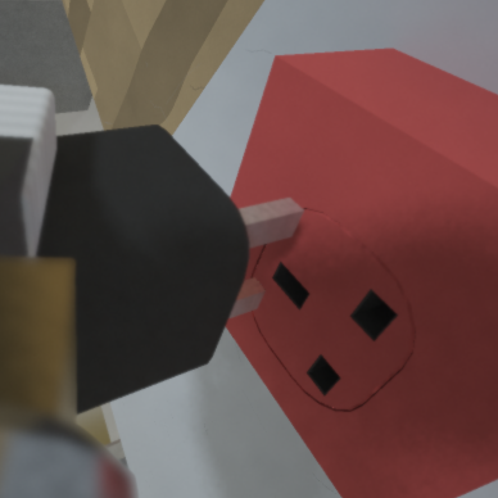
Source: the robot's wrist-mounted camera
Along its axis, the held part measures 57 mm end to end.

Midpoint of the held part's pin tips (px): (246, 228)
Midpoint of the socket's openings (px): (312, 311)
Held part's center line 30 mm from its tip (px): (120, 260)
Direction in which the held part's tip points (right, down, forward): [0.90, -0.21, 0.37]
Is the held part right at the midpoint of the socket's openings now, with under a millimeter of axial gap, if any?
No
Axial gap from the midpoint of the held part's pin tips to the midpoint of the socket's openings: 7.6 mm
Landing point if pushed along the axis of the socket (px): (273, 221)
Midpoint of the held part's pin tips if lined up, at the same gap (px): (285, 321)
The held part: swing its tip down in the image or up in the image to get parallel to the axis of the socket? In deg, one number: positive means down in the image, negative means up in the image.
0
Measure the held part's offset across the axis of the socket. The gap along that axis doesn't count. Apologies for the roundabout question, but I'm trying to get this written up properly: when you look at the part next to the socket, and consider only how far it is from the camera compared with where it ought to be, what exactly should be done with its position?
Move it closer to the camera
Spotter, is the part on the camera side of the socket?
No
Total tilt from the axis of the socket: 1°
